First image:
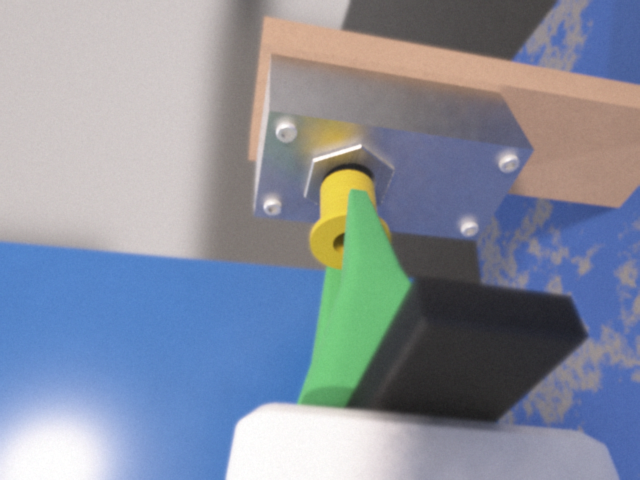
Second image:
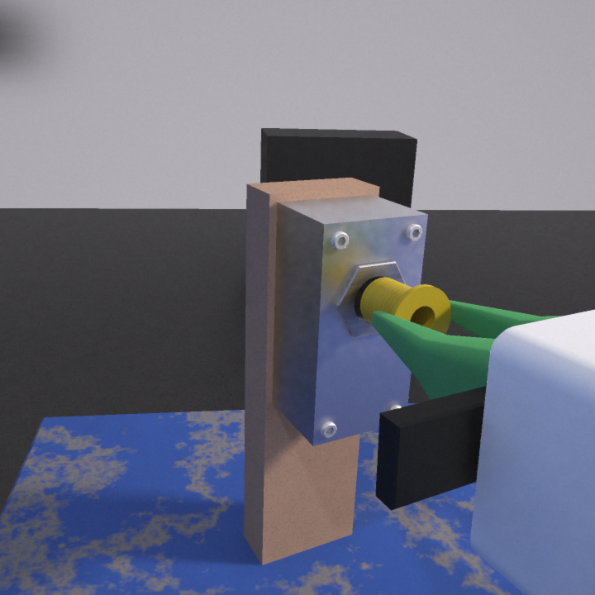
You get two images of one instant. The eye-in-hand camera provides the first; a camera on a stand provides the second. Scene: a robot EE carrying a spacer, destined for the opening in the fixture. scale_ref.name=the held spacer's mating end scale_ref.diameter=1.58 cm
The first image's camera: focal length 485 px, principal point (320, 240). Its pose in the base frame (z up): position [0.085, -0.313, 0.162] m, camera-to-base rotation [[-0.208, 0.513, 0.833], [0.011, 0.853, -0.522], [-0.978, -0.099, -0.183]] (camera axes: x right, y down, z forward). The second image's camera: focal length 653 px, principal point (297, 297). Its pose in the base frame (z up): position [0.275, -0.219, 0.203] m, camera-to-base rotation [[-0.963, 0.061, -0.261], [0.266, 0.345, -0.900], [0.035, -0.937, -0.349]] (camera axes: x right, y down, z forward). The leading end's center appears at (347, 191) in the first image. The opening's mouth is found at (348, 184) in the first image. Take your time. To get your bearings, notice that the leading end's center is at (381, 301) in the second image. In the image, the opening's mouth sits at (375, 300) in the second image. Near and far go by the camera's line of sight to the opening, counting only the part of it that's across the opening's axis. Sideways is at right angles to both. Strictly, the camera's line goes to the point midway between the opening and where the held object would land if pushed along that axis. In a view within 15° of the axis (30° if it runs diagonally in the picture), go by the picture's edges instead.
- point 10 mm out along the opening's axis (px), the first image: (352, 207)
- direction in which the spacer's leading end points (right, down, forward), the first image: [0.00, -0.72, 0.69]
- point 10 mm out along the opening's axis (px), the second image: (393, 310)
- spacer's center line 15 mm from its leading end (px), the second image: (409, 315)
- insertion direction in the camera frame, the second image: [-0.46, -0.32, 0.83]
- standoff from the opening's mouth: 0.32 cm
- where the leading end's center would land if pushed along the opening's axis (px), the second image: (375, 297)
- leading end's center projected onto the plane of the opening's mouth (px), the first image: (346, 184)
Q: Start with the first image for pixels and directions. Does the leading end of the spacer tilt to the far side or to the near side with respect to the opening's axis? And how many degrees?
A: 1° to the far side
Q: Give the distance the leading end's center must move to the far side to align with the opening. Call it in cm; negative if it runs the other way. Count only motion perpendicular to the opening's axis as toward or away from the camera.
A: 0.03
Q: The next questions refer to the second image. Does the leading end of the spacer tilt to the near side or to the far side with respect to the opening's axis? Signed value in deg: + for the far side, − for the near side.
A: 2
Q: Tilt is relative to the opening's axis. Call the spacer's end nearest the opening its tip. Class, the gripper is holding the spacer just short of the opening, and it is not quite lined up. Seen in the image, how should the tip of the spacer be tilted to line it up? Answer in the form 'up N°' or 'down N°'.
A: up 3°
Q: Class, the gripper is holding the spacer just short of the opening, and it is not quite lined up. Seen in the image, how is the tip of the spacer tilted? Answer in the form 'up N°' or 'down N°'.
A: down 3°
